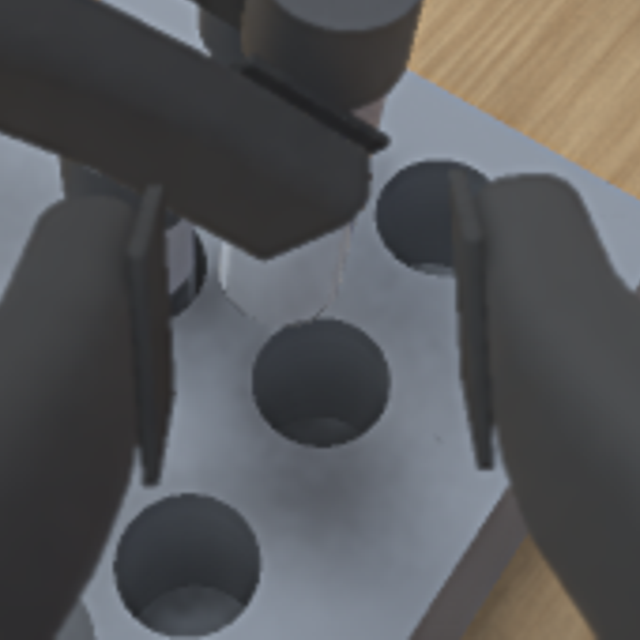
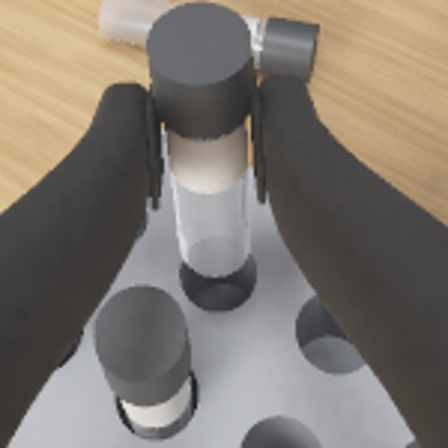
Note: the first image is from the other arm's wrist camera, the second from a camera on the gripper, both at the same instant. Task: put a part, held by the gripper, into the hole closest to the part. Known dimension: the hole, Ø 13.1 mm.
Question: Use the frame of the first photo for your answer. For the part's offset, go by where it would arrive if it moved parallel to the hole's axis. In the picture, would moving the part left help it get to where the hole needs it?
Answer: No
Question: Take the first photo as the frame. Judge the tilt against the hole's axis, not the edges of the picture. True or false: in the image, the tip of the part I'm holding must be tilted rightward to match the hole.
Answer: True
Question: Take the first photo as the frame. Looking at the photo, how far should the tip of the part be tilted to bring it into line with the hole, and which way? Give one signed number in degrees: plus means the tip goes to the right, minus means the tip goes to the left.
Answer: 5°
